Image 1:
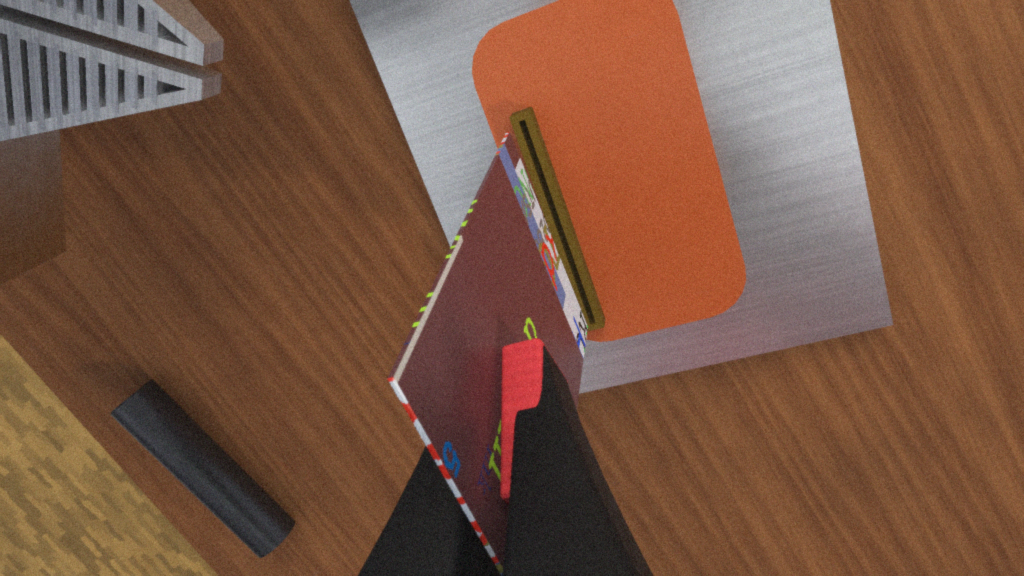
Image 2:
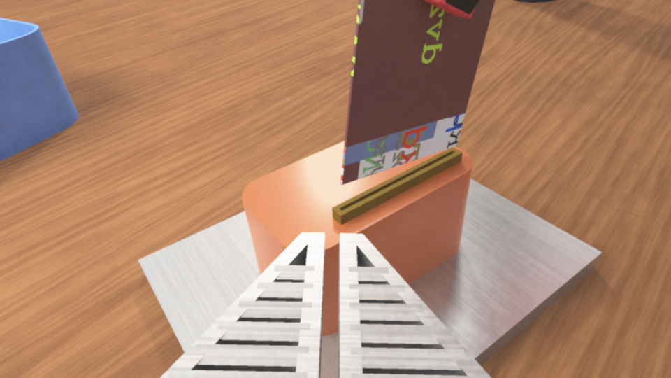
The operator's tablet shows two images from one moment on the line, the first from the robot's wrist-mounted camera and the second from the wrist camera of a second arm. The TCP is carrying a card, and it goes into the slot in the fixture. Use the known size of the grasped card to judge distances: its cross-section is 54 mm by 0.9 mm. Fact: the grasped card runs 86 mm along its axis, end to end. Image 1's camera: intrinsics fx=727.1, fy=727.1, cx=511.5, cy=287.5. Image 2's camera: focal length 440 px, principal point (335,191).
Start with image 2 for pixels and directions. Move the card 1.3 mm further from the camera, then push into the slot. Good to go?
No. Swing the card's back end 7.3° to the left and 3.9° nearer to the camera, pivoting on its tip. Then make that move, and slide it straight in.
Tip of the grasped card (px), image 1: (549,236)
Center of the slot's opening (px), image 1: (559,227)
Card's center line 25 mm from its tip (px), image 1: (535,292)
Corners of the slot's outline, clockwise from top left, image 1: (519,125), (525,122), (594,320), (589,321)
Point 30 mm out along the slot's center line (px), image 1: (542,274)
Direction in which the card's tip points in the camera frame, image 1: [0.16, -0.53, 0.83]
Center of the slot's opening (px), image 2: (401,178)
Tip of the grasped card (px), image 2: (403,163)
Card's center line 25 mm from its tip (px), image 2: (416,94)
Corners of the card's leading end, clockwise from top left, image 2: (343,183), (452,146), (454,147), (345,184)
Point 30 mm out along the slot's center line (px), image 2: (405,100)
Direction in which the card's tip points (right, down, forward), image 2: [-0.08, 0.82, 0.57]
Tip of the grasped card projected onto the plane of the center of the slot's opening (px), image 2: (402,180)
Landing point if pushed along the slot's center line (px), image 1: (553,226)
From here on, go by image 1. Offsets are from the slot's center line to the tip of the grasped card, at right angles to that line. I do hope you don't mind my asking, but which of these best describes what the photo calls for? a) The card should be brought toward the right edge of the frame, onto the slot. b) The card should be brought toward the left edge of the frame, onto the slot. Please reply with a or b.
a
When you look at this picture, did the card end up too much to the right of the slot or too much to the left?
left
